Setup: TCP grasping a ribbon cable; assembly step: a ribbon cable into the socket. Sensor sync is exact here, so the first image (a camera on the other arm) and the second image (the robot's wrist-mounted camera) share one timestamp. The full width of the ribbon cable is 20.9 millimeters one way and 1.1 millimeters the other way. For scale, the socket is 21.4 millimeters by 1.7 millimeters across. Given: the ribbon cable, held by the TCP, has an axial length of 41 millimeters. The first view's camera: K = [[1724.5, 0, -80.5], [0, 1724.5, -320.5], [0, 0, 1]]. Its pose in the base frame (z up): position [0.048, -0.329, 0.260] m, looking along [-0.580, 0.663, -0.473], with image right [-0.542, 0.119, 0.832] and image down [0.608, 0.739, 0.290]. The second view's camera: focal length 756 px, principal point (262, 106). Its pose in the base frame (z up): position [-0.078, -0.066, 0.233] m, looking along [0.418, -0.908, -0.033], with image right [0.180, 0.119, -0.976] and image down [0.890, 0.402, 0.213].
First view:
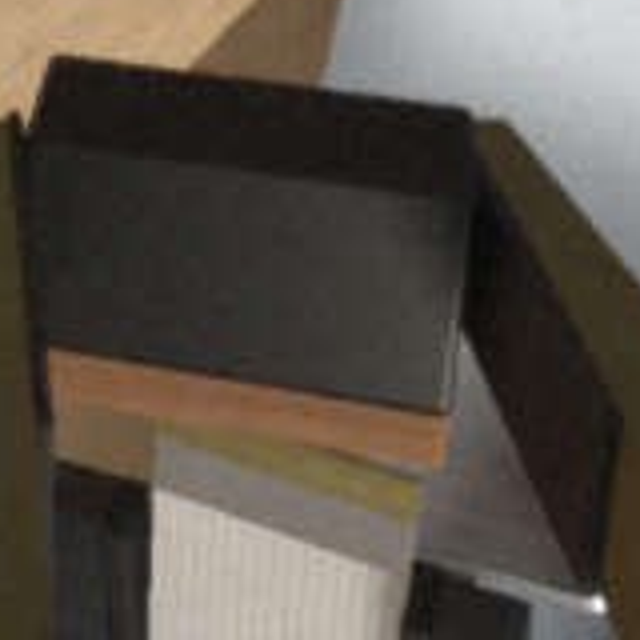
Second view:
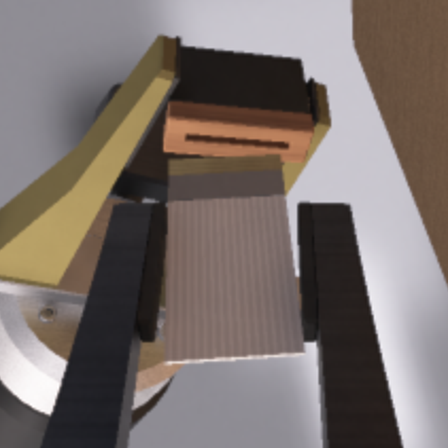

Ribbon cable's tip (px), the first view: (286, 436)
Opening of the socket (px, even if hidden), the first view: (234, 380)
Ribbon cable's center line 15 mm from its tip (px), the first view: (276, 571)
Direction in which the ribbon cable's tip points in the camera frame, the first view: [-0.03, -0.92, -0.40]
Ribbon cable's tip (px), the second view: (225, 158)
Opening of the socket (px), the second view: (238, 142)
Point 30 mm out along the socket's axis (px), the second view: (247, 263)
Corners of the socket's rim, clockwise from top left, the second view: (186, 134), (290, 143), (289, 149), (185, 140)
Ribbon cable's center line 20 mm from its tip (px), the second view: (229, 244)
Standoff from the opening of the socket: 10 mm
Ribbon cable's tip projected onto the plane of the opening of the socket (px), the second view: (223, 121)
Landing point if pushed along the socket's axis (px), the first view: (294, 337)
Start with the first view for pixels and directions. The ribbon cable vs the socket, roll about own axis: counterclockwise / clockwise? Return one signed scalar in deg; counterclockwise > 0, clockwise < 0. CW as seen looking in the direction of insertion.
11
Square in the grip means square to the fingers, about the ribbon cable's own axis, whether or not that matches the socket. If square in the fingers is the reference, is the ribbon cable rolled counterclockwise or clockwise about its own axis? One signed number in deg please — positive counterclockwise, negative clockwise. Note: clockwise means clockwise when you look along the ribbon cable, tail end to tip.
0
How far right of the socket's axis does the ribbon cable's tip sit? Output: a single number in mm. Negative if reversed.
4
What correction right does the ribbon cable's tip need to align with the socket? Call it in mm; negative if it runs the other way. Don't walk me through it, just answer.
-4
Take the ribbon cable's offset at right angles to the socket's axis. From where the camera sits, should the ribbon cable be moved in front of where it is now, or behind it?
in front
